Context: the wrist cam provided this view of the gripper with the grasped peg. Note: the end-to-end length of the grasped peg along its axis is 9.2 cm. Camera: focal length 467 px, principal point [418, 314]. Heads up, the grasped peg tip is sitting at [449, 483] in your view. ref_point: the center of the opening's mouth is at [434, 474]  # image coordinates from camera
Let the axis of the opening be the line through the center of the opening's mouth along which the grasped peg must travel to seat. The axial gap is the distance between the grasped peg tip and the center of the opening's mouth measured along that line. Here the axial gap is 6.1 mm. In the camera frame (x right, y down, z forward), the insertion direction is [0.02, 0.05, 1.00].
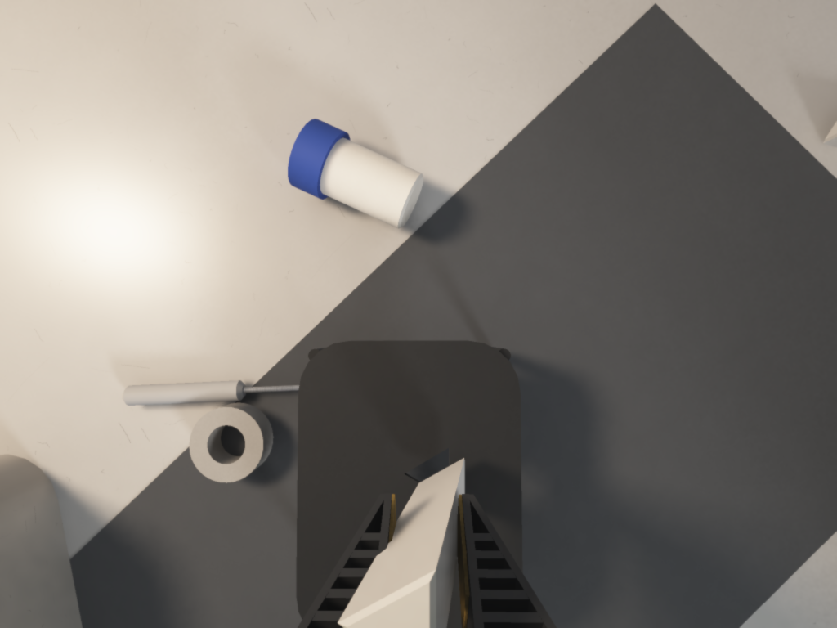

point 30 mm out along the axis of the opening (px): [435, 503]
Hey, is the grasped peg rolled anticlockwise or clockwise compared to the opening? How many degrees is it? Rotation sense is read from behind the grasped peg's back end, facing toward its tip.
0°
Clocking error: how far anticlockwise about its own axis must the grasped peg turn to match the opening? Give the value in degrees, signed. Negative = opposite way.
0
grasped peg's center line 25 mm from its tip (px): [442, 504]
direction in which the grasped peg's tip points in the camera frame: [0.15, 0.11, 0.98]
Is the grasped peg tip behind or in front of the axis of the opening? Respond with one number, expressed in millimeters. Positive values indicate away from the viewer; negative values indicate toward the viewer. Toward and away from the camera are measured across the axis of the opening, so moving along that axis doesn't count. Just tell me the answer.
2.1
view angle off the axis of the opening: 16°
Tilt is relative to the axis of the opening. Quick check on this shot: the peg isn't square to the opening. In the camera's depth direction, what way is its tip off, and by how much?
Away from the camera, 4°
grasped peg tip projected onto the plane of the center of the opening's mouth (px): [448, 478]
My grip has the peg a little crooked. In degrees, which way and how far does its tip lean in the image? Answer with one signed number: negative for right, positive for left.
-7°
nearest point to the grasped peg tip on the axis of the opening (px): [434, 479]
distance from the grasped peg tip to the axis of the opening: 5.5 mm
